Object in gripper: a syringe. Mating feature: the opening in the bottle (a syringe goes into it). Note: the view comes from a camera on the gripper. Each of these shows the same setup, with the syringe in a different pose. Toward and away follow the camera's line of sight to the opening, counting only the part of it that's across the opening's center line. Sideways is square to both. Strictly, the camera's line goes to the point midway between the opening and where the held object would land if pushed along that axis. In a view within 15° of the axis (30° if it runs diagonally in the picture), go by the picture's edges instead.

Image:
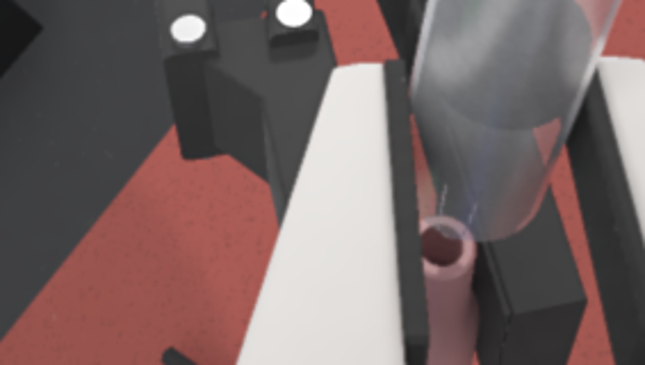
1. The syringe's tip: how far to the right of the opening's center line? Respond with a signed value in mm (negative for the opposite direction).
1

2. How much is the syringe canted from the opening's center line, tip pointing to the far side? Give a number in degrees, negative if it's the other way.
0

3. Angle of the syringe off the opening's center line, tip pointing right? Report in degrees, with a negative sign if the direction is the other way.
-5

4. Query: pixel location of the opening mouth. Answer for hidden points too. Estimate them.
(441, 245)

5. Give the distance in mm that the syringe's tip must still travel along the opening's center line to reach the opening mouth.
4 mm

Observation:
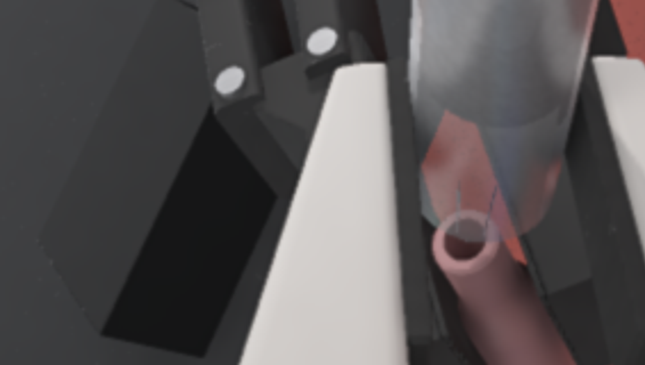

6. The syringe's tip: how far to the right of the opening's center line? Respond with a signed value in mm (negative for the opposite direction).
1

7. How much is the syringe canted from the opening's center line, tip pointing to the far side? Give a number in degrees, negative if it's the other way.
9

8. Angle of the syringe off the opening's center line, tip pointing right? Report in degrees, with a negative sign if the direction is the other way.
-19

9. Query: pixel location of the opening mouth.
(464, 239)

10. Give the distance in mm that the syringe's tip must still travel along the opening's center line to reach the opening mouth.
3 mm
